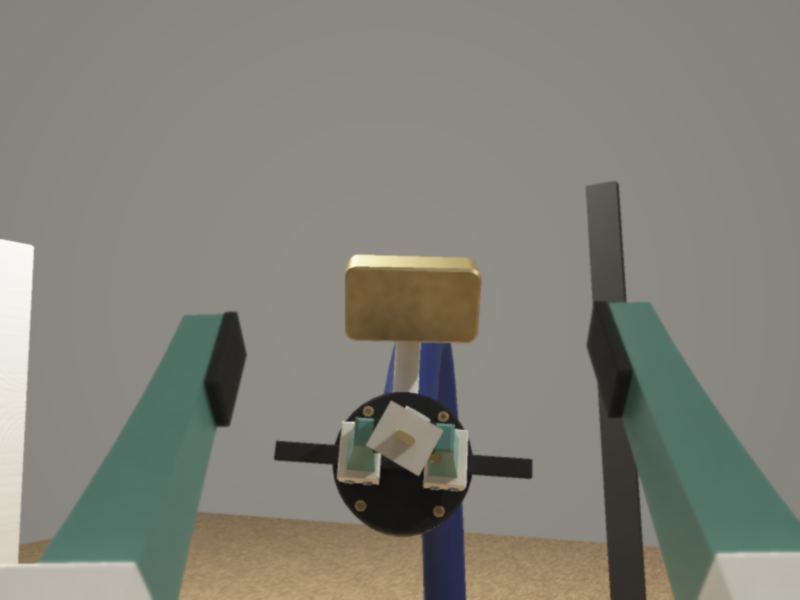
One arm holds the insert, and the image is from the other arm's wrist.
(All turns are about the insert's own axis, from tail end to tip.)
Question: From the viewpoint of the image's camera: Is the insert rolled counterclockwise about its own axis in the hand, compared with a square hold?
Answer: No
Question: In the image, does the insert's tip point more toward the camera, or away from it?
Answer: Toward
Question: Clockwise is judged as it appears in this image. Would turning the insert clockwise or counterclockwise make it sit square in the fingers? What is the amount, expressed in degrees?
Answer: 26 degrees counterclockwise
